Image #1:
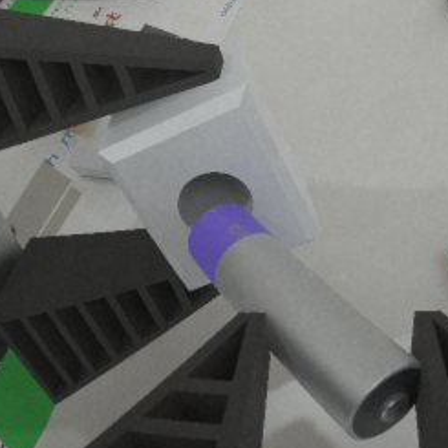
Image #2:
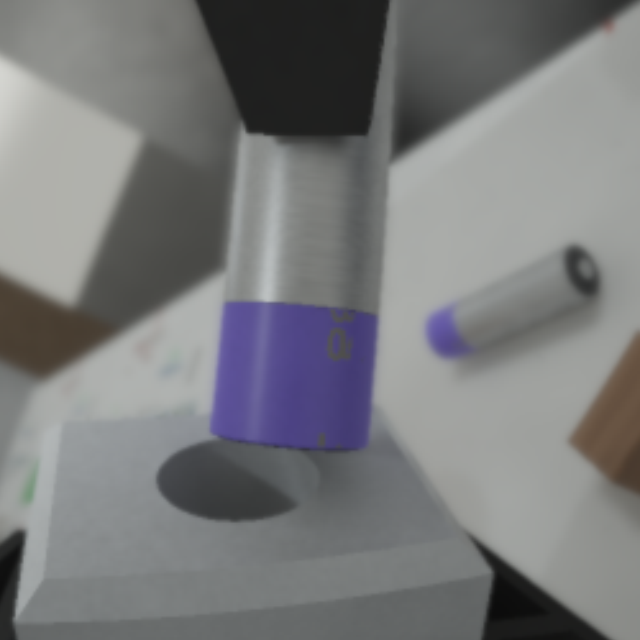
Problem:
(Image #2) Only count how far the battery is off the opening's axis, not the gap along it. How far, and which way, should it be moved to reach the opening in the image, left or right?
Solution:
4.6 mm left
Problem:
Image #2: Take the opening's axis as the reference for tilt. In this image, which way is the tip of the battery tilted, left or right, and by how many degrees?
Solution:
Left, 6 degrees
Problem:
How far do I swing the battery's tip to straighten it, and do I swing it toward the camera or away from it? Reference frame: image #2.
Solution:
24°, away from the camera
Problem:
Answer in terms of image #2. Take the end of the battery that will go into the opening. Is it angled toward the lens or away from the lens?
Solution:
Toward the lens
